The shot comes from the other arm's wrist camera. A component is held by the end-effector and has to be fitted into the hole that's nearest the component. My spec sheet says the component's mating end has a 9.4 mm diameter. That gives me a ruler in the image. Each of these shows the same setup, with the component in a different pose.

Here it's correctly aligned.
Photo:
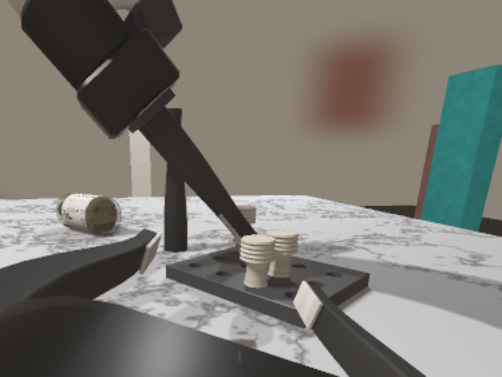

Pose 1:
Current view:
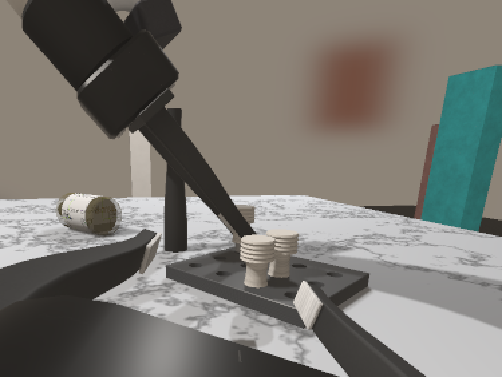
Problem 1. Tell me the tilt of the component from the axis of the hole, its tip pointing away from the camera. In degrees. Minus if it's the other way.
0
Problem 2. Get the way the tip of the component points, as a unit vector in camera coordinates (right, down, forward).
[-0.01, 0.96, 0.29]

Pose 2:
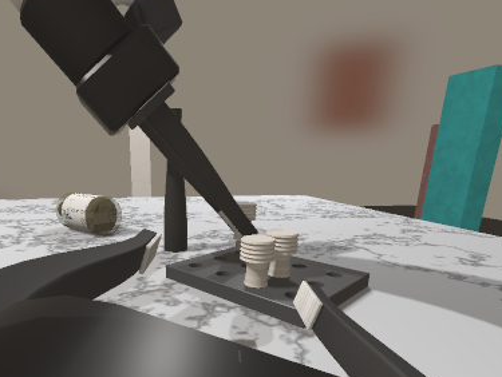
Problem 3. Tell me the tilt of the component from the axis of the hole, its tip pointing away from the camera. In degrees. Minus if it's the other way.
0
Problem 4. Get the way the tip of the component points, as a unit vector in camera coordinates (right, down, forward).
[-0.01, 0.96, 0.29]

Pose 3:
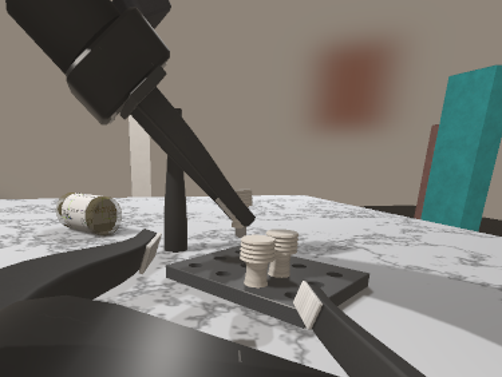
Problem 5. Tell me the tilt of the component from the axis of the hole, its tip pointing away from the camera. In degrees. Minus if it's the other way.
-3
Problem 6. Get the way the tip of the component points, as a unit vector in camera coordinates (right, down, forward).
[0.07, 0.97, 0.23]

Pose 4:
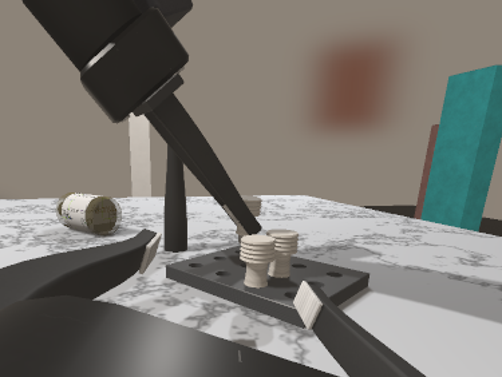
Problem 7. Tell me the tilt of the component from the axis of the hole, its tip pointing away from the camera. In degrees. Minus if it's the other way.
4
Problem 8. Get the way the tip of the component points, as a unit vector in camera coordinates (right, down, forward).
[-0.06, 0.93, 0.37]

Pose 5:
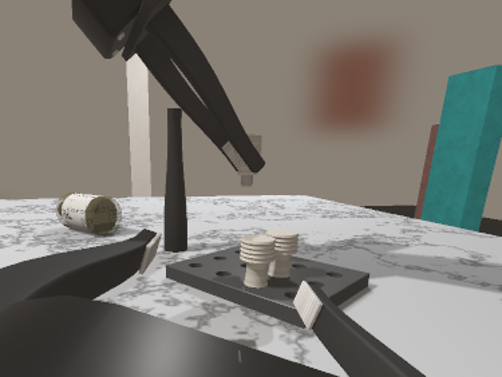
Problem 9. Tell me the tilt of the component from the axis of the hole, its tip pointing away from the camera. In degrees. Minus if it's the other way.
0
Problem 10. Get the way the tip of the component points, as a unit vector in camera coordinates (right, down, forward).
[0.00, 0.96, 0.28]

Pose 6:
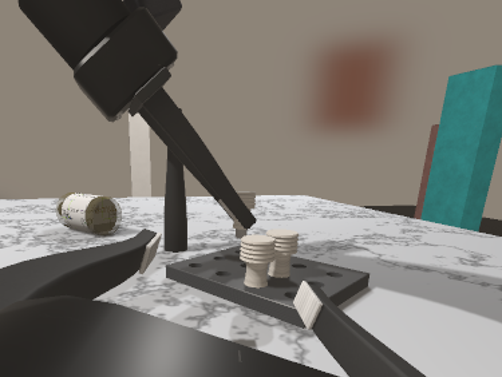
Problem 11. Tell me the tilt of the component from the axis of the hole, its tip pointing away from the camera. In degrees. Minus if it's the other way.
-2
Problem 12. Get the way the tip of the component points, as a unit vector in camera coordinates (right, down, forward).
[0.00, 0.97, 0.25]

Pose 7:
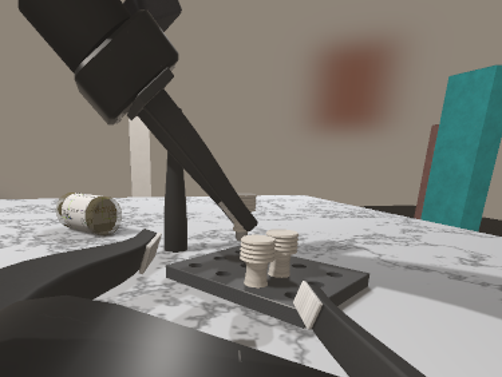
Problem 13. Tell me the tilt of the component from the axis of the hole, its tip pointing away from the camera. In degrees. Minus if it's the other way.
0
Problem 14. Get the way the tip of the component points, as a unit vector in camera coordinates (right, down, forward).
[-0.01, 0.96, 0.29]
